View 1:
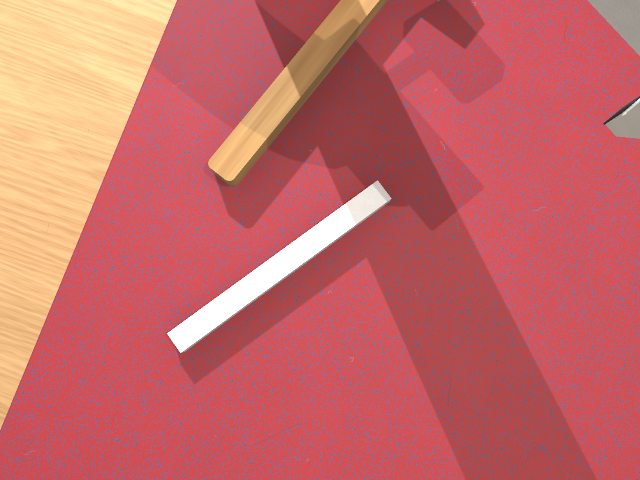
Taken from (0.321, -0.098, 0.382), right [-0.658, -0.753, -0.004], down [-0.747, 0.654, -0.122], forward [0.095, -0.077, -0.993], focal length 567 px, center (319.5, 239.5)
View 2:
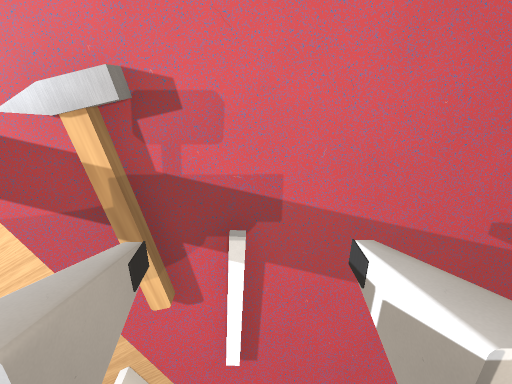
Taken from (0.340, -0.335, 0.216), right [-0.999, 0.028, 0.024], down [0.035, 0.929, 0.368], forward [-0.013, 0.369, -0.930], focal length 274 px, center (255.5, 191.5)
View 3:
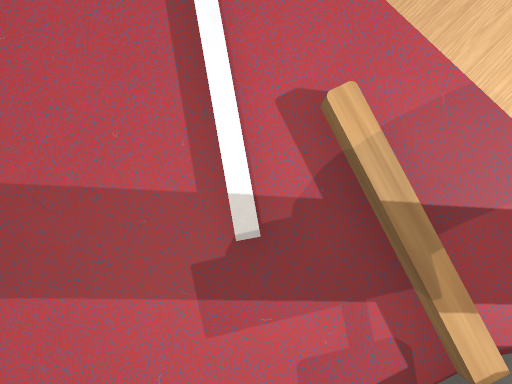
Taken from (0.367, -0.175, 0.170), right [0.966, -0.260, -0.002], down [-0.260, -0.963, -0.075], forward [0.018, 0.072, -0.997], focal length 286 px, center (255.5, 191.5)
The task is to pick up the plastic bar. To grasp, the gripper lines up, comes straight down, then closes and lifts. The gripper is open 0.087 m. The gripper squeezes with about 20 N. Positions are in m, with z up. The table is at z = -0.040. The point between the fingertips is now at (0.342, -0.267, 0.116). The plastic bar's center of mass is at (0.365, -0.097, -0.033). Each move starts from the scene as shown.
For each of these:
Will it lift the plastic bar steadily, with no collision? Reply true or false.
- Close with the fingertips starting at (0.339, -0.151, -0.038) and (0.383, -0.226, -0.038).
false
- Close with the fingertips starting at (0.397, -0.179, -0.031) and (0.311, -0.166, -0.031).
true
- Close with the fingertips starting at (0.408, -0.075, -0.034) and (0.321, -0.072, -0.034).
true
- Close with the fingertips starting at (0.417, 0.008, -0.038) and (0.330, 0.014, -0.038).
false
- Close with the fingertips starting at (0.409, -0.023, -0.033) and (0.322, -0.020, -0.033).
true
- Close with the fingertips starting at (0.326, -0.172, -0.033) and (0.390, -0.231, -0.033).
false
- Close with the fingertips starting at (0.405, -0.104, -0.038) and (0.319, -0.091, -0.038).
true
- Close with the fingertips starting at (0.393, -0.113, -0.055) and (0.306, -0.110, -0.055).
false
